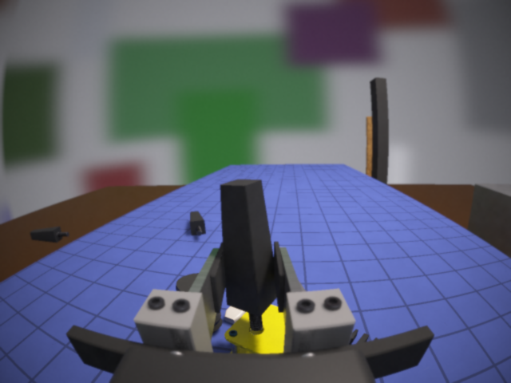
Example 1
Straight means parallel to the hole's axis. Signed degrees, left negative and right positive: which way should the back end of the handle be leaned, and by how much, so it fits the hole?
+3°
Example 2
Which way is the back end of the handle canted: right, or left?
It's canted left.
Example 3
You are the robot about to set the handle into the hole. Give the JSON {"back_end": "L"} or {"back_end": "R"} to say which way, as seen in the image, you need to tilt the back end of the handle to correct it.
{"back_end": "R"}
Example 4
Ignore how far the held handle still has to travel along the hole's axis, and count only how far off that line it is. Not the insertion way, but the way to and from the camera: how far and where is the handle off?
1.8 mm too far from the camera
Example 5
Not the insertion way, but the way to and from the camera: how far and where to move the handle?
1.8 mm closer to the camera
